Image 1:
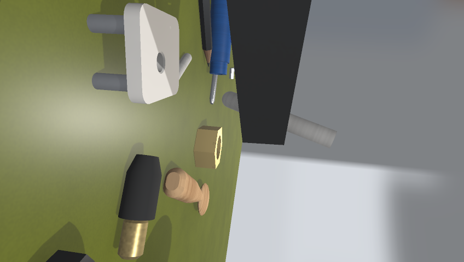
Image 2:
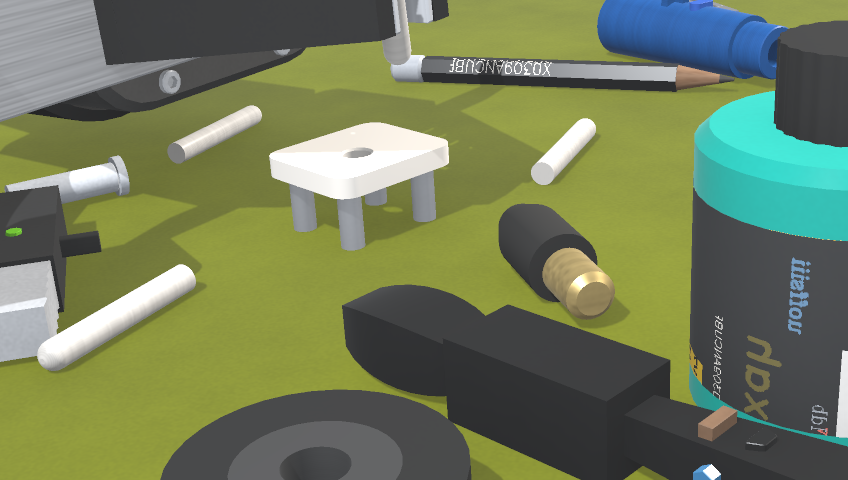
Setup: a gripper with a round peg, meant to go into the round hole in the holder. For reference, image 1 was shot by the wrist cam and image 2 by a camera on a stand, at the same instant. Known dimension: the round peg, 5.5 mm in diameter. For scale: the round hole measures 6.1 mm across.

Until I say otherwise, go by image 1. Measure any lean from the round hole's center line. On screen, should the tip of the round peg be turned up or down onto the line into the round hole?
down
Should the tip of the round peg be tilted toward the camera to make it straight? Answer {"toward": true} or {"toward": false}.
{"toward": true}
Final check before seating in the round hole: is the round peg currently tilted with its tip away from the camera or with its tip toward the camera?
It is tilted with its tip 14.9° away from the camera.
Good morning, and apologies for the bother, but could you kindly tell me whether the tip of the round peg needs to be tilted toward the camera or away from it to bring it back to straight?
Toward
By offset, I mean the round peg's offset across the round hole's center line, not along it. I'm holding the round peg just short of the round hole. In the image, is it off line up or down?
down
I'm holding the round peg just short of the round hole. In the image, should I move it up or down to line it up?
up
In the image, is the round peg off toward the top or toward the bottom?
Bottom
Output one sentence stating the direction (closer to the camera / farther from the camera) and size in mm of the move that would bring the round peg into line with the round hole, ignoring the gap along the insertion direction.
Move it 5.6 mm closer to the camera.
